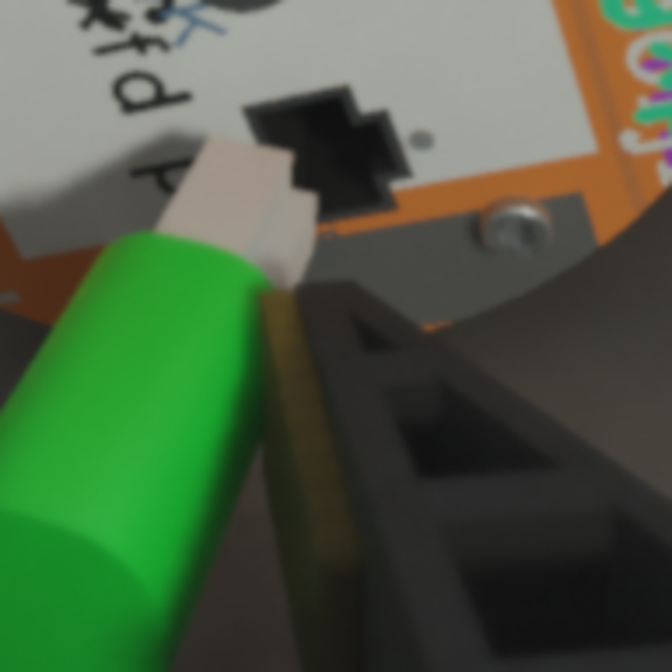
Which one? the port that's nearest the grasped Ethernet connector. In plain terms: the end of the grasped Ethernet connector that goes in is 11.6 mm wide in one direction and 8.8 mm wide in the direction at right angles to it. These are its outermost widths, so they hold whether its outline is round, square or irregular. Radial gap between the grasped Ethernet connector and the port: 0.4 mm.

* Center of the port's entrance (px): [320, 158]
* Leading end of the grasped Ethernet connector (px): [248, 204]
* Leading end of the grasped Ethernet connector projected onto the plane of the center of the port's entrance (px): [254, 139]

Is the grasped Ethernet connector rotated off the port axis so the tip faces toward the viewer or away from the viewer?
Away

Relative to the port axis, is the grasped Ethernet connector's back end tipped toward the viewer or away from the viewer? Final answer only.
Toward

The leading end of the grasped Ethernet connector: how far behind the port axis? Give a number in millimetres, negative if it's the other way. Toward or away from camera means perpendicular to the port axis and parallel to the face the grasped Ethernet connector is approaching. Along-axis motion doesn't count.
-2

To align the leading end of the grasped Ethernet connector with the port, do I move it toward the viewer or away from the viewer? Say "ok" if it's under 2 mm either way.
ok

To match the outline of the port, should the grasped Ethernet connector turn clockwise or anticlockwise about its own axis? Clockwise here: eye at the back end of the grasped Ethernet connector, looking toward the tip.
Anticlockwise

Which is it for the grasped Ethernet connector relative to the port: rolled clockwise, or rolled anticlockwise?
Clockwise

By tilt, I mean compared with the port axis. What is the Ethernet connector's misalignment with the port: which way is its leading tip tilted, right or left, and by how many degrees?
Right, 13.0 degrees

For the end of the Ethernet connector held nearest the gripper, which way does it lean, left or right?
left
